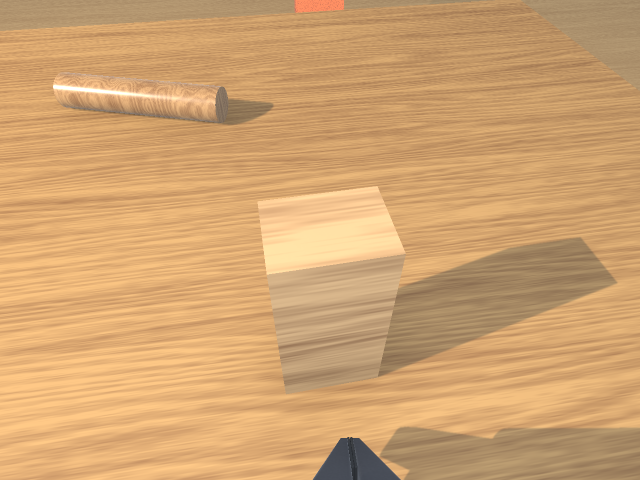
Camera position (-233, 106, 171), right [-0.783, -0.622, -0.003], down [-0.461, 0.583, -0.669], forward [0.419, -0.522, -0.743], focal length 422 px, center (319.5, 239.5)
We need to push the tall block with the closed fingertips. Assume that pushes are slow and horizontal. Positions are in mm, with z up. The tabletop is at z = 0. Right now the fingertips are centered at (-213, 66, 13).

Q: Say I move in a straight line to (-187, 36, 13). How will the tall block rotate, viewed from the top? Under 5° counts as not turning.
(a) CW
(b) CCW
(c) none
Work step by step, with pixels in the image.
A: The push goes from (349, 450) to (340, 346).
In the image, it goes mostly up.
The center of mass is at (326, 302). Projected to the push's height, it's at (325, 339).
The push's line passes right of the center of mass.
Pushing up, right of the center of mass, turns it counterclockwise.
Answer: b
